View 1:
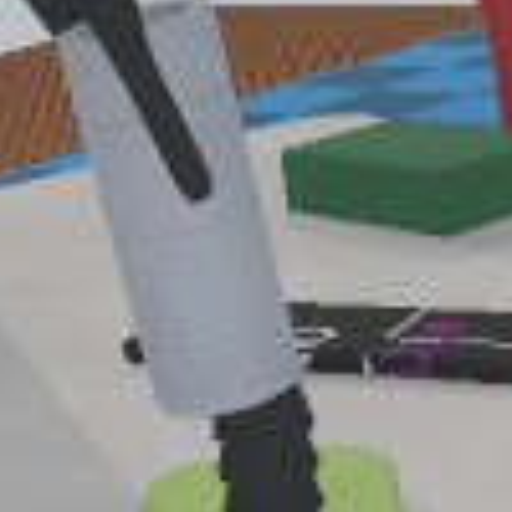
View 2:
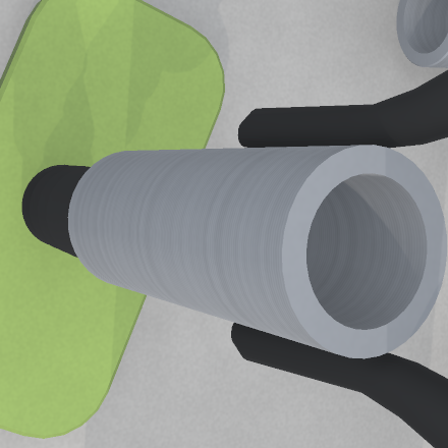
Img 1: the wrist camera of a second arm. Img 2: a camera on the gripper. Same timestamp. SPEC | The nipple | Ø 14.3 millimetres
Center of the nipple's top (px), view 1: (258, 388)
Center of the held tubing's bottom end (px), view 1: (229, 385)
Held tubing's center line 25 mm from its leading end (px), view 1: (183, 212)
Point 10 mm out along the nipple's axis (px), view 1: (249, 318)
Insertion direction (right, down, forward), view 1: [0.11, 0.90, 0.43]
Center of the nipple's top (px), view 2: (102, 215)
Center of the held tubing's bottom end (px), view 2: (130, 218)
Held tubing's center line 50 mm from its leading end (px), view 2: (360, 250)
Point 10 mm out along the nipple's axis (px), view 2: (123, 221)
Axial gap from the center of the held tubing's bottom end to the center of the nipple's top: 1.4 mm
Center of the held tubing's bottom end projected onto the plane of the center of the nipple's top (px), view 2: (127, 217)
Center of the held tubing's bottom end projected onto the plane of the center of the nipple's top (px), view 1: (230, 394)
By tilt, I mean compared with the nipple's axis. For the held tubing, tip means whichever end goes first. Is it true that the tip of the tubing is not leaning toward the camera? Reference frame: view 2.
No
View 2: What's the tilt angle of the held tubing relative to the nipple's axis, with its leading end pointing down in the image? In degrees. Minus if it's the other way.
2
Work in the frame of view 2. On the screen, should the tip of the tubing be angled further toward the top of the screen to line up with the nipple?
Yes
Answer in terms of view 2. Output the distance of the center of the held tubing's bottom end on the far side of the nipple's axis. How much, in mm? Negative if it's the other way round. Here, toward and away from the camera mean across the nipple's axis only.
3.9
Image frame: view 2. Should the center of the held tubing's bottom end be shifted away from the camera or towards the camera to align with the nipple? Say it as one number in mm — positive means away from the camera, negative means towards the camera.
-3.9
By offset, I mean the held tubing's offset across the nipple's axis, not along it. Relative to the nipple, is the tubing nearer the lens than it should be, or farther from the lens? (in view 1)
Nearer
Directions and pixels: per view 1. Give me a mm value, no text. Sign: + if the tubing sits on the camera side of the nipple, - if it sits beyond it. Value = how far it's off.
1.0
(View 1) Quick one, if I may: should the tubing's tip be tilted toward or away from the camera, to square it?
Toward
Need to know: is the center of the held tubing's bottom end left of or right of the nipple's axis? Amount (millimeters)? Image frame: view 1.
Left, 3.8 mm
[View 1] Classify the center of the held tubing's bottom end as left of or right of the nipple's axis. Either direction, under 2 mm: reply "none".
Left
